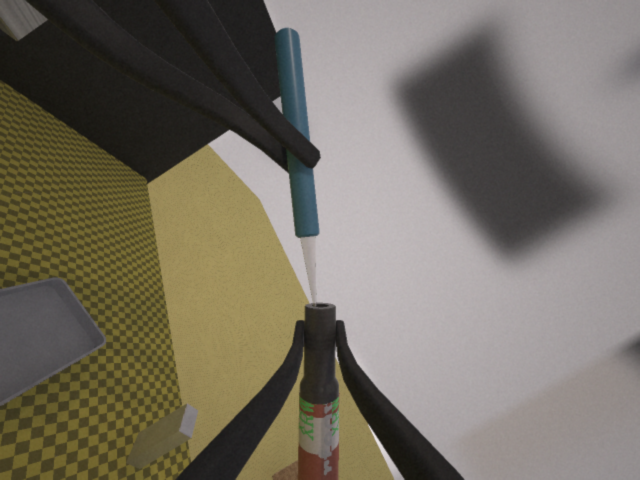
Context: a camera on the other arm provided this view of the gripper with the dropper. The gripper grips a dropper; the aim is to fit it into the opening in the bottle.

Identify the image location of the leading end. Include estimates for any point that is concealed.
(314, 306)
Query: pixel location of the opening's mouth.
(320, 305)
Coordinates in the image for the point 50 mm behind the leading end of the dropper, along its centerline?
(302, 181)
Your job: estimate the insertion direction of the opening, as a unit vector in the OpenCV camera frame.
[-0.01, 1.00, -0.06]
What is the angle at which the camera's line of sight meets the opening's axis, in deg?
79 degrees
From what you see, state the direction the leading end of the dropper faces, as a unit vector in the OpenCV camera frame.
[0.10, 0.99, 0.02]
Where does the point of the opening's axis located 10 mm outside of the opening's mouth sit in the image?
(320, 281)
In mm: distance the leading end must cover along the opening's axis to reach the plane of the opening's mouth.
1 mm
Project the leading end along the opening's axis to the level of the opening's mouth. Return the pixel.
(314, 308)
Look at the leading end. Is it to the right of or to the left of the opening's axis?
left
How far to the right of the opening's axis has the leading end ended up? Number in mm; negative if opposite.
-2
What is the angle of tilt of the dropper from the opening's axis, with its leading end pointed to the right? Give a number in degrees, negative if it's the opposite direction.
+7
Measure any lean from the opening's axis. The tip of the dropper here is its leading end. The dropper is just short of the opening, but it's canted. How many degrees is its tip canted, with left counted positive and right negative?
-7°
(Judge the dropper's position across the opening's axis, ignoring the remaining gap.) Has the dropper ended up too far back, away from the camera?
No
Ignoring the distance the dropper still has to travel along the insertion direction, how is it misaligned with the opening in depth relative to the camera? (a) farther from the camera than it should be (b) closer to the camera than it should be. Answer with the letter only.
b
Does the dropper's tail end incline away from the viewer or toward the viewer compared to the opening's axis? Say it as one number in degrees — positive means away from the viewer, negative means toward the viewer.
-5
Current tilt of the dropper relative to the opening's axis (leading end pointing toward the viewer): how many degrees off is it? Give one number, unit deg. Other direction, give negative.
-5
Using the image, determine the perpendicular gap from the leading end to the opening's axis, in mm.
7 mm
